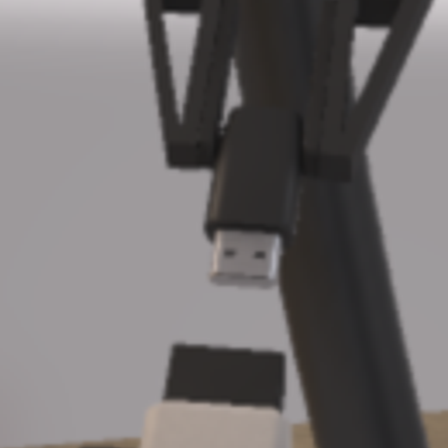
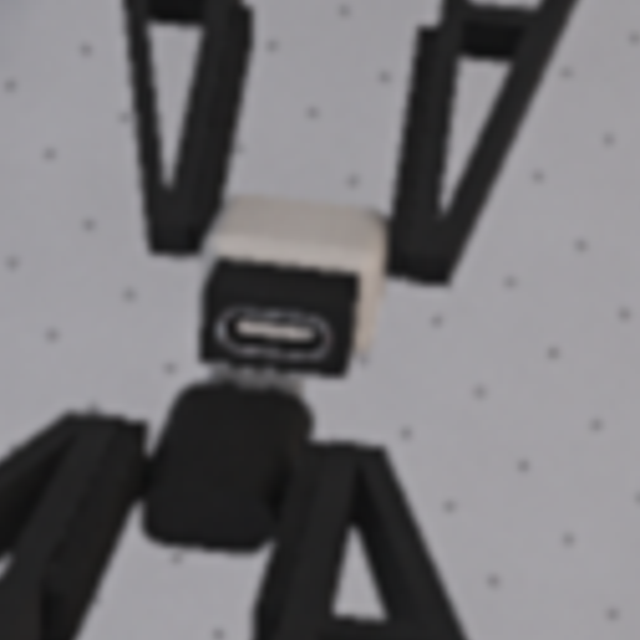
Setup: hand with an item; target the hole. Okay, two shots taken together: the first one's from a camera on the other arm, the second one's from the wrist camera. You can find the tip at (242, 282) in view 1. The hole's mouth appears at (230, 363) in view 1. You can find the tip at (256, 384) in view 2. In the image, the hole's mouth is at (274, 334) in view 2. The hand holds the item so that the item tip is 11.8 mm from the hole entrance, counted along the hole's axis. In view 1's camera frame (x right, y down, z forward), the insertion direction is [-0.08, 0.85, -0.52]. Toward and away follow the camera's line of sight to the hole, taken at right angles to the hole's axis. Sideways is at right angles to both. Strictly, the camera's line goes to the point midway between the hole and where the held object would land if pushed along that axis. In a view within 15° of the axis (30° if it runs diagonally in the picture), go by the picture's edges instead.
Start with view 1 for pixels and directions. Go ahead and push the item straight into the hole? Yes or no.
Yes. It's lined up and straight, so slide it straight in.
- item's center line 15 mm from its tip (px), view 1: (255, 187)
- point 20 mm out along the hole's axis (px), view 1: (249, 229)
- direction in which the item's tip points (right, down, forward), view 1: [-0.08, 0.85, -0.52]
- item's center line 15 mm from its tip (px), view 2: (229, 457)
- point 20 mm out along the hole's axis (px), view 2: (242, 423)
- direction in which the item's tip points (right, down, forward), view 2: [0.03, -0.37, 0.93]
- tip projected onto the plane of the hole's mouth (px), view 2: (274, 334)
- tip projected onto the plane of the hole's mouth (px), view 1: (230, 363)
